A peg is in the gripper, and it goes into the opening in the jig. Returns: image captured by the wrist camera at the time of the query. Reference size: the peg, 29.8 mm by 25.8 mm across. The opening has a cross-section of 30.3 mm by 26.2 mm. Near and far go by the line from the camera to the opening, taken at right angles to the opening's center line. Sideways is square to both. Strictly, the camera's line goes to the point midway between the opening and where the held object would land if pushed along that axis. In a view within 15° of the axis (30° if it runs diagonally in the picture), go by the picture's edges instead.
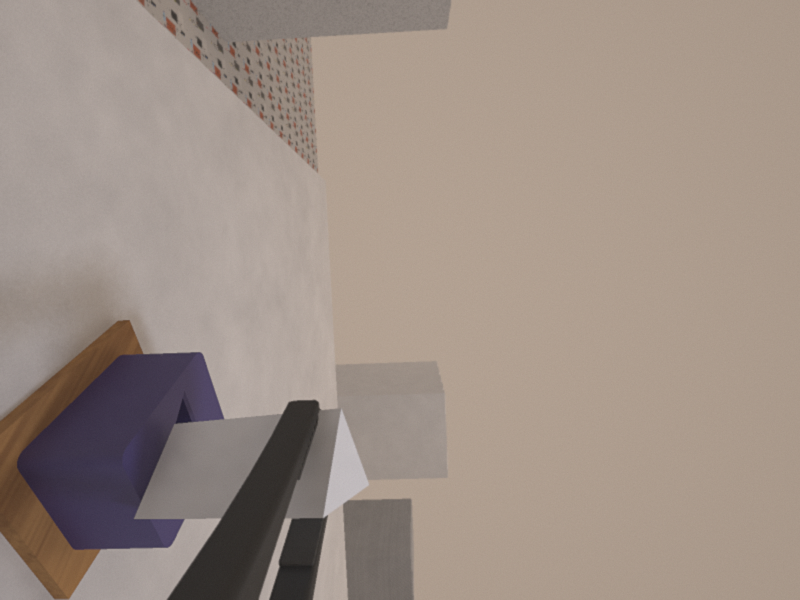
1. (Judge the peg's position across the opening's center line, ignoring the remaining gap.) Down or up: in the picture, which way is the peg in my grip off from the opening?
down
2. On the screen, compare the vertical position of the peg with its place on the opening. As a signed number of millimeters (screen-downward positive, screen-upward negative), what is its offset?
+11 mm
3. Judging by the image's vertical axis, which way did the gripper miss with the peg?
Down
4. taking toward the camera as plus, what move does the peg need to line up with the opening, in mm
-11 mm
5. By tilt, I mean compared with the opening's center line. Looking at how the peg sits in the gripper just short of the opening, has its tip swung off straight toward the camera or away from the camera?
Its tip has swung 18° away from the camera.
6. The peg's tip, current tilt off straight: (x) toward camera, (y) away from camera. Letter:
y
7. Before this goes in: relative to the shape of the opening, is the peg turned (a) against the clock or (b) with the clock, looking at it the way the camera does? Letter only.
b
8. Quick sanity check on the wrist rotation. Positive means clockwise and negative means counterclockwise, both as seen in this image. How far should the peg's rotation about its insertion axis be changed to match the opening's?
-8°
